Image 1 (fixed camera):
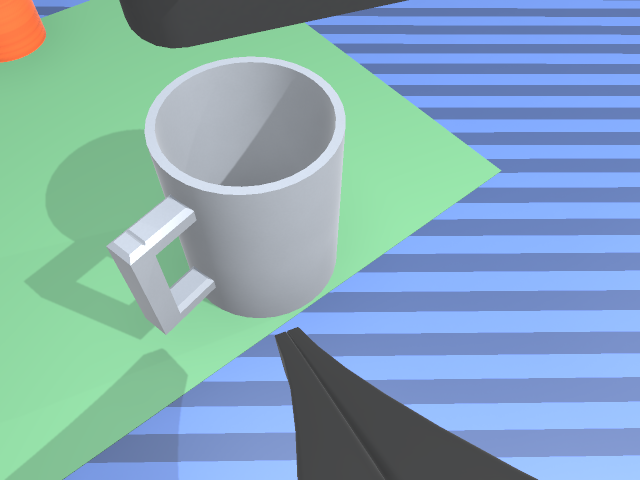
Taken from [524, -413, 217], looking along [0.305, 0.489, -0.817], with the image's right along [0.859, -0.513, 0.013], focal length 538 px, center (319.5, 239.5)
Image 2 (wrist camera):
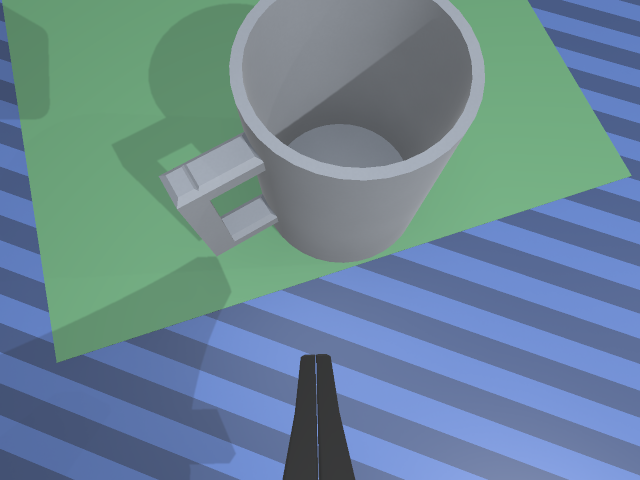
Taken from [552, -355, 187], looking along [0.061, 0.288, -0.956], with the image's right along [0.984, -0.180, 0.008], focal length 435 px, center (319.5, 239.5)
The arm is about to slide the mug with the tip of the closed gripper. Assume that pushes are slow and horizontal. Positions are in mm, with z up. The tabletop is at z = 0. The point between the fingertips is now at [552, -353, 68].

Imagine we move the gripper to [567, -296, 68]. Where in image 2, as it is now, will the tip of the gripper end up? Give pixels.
[331, 163]

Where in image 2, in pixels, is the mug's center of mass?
[331, 157]

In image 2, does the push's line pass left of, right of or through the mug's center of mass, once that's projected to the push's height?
Through it

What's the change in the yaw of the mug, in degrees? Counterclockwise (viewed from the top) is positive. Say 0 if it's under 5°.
0

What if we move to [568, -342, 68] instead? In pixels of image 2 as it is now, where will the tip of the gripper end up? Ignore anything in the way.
[366, 315]

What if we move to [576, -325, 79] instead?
[387, 236]

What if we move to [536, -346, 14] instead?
[271, 357]
